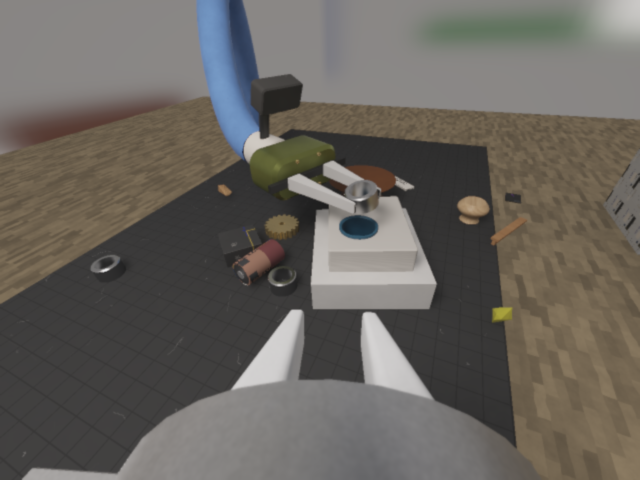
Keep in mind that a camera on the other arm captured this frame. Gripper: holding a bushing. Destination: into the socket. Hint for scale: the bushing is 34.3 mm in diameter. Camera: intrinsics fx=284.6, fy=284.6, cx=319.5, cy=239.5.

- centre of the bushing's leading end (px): (363, 203)
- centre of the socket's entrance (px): (358, 225)
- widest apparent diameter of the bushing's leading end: 31 px
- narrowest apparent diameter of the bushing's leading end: 20 px
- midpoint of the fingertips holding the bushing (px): (367, 201)
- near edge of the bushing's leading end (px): (363, 213)
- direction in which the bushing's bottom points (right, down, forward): [0.26, 0.67, 0.69]
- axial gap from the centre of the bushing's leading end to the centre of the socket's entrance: 27.6 mm
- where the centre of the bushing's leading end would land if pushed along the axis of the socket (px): (361, 224)
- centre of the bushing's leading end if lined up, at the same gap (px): (359, 204)
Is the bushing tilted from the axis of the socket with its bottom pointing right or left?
right
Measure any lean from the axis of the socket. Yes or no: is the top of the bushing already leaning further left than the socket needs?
yes
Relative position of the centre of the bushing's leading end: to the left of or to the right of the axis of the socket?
right
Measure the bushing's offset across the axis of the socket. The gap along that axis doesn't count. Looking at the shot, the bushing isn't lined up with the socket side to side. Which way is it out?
Right
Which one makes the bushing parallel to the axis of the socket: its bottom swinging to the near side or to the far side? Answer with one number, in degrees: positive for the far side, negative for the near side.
-11
